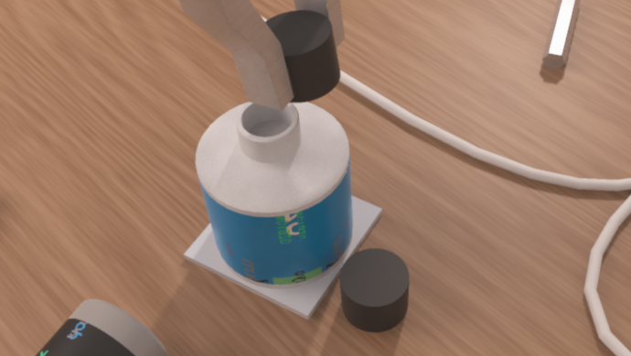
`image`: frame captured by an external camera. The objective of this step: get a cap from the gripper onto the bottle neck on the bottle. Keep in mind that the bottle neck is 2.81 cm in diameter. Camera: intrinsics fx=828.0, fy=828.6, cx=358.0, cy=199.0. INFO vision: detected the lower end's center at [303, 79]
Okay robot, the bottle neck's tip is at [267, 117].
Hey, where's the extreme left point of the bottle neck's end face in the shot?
[236, 121]

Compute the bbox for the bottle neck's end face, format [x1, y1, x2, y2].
[236, 96, 297, 140]

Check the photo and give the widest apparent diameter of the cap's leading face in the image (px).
75 px

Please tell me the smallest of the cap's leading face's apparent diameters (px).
45 px

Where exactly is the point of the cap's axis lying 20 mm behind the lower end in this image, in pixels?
[294, 40]

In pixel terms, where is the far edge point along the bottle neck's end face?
[264, 96]

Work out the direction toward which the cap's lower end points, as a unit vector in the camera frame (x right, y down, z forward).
[0.13, 0.70, 0.70]

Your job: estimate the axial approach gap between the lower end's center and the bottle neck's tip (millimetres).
16.4 mm

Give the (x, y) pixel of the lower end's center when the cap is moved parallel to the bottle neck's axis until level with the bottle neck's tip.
[306, 106]

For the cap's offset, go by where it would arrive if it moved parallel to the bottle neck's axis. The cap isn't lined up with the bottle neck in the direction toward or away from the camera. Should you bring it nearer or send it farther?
Nearer

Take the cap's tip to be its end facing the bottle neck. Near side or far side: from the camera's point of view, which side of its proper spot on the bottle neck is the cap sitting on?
Far side

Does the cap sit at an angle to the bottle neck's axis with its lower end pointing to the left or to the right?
right

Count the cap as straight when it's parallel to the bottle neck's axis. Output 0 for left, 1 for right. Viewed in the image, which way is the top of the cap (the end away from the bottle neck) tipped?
0

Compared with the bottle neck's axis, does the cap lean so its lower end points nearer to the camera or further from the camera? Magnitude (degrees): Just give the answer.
nearer, 7.0°

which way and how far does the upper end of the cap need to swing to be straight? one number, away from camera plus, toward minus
-7.0°

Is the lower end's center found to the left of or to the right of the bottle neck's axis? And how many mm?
right, 17.7 mm

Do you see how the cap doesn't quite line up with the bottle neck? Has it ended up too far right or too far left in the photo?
It's ended up too far right.
